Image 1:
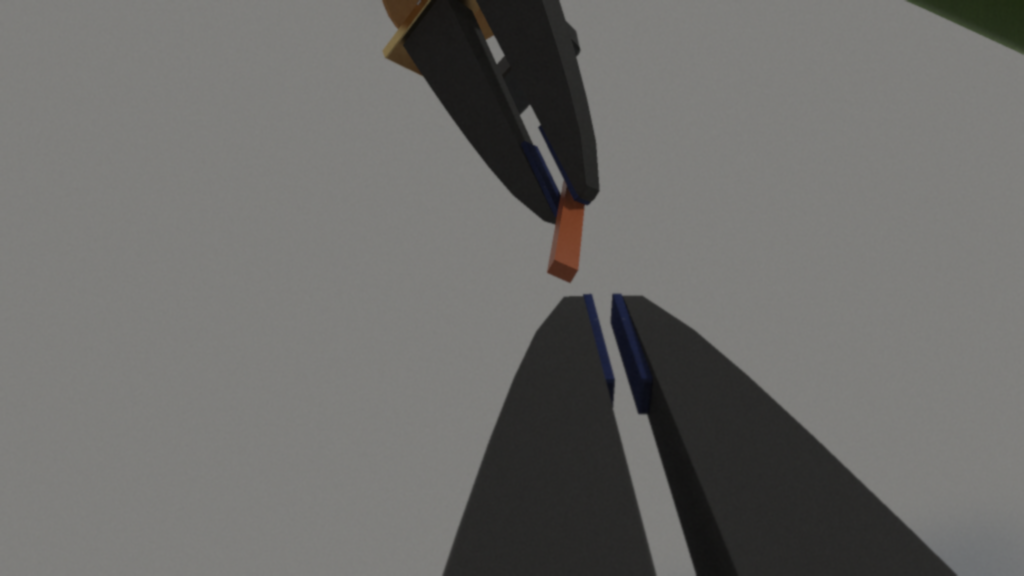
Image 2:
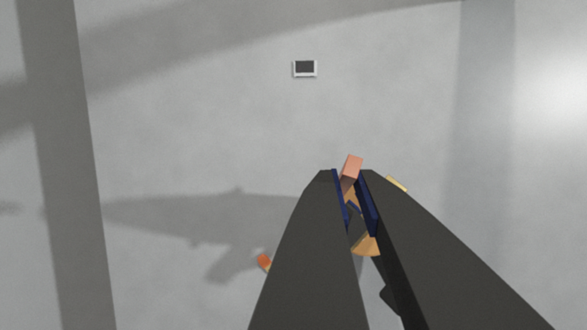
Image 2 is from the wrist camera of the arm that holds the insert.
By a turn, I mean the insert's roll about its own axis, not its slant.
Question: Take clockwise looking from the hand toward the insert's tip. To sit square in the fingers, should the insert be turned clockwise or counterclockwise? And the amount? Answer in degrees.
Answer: 20° counterclockwise

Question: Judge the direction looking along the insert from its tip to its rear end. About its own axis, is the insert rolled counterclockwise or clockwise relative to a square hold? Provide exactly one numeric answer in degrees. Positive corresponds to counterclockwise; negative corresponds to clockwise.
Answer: 20

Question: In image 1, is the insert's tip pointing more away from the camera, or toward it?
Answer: Toward

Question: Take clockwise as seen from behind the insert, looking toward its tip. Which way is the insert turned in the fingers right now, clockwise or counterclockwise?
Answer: Clockwise
